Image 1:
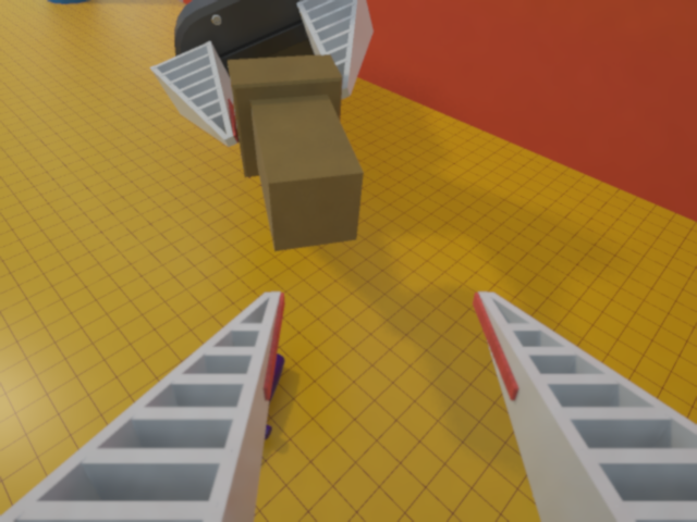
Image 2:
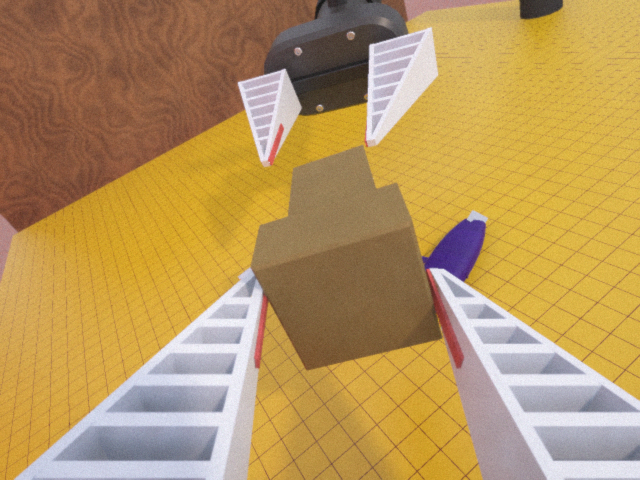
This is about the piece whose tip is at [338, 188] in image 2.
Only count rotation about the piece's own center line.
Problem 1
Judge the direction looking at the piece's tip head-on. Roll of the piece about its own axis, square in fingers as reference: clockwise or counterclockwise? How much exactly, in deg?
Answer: 20 degrees clockwise
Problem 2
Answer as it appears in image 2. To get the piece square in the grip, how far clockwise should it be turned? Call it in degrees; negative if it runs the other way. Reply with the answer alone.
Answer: +20
